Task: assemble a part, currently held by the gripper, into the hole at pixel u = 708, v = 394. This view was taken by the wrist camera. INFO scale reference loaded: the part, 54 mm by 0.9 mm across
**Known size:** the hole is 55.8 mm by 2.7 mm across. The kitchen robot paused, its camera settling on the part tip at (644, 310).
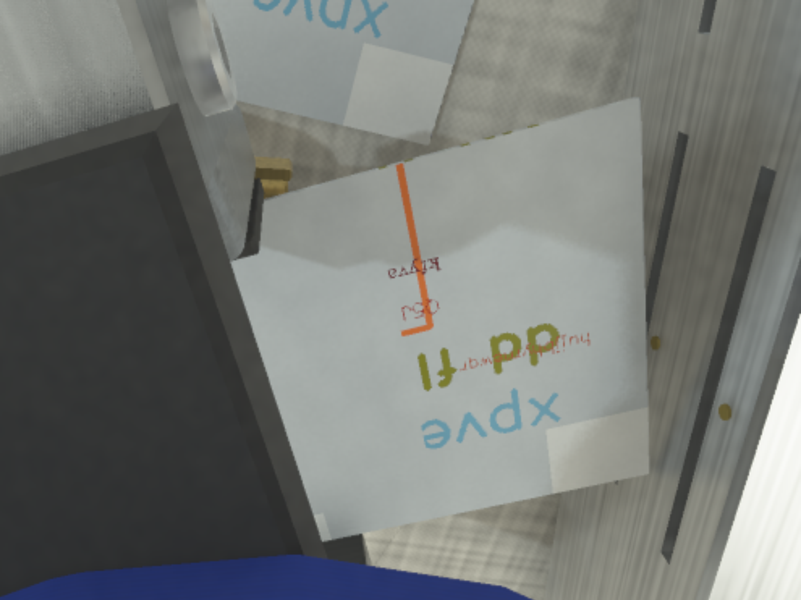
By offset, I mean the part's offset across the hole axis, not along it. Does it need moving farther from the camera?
No.
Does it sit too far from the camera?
Yes.
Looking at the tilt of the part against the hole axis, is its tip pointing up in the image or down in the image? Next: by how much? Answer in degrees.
Up, 9°
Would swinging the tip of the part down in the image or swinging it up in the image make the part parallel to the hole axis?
Down
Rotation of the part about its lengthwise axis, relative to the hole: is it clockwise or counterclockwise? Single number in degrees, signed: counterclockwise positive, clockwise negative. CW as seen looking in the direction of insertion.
1
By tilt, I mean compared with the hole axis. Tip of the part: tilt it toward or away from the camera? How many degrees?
Away, 6°
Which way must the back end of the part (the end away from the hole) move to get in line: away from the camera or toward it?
Toward it
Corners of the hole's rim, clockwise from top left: (761, 165), (776, 171), (669, 565), (660, 551)
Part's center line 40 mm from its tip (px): (344, 381)
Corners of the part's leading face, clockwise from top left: (638, 108), (641, 109), (650, 466), (647, 462)
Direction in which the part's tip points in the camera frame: [0.96, -0.23, -0.13]
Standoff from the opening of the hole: 0.0056 m
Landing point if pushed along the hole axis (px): (688, 307)
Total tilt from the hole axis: 11°
